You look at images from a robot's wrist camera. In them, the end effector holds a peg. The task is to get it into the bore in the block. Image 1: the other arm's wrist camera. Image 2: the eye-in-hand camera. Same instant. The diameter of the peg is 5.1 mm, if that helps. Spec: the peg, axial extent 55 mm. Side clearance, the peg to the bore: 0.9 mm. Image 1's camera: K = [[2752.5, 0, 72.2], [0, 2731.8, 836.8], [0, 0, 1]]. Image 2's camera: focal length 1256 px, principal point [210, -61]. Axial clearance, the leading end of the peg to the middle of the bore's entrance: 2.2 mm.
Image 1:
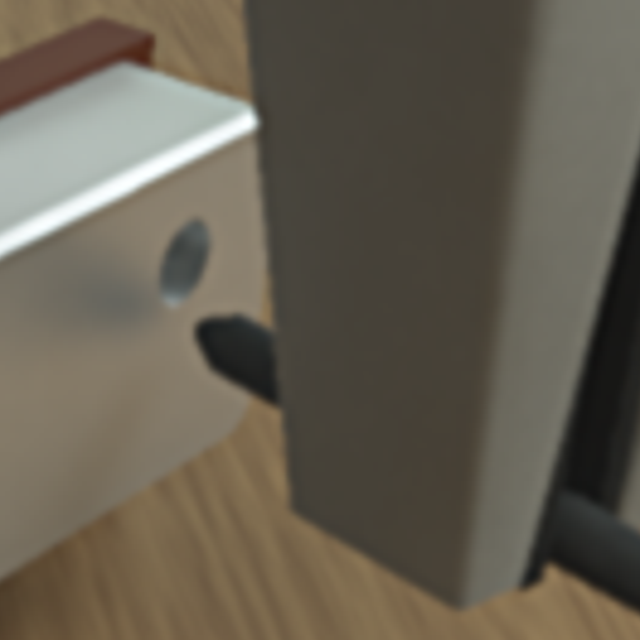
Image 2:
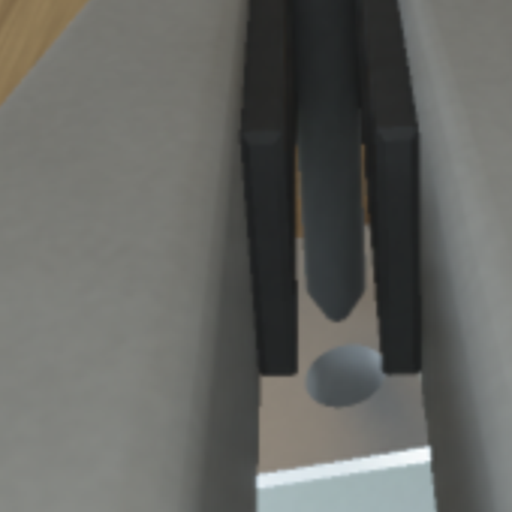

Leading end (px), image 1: [202, 329]
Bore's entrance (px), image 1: [184, 262]
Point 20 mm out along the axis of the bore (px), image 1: [406, 345]
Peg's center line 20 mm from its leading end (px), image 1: [388, 433]
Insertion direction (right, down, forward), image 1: [-0.80, -0.40, 0.45]
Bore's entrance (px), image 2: [345, 375]
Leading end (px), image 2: [337, 313]
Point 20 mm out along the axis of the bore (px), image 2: [283, 181]
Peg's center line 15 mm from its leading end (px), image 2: [330, 168]
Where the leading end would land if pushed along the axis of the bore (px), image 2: [343, 333]
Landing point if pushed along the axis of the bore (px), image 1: [179, 320]

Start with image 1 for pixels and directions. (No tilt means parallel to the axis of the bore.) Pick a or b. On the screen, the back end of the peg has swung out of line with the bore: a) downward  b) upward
a

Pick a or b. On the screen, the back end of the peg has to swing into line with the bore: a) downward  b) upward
b

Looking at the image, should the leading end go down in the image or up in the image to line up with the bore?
Up

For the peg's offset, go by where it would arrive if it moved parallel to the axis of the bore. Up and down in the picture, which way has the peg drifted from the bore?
Down

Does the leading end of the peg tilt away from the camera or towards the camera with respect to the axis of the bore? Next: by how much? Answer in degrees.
10 deg away

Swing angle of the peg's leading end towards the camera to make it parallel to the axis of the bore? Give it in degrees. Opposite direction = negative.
+10

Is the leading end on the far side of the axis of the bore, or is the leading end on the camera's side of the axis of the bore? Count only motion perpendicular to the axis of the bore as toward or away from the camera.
Far side

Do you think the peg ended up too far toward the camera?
No

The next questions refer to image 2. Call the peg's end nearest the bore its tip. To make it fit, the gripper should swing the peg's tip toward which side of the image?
Right
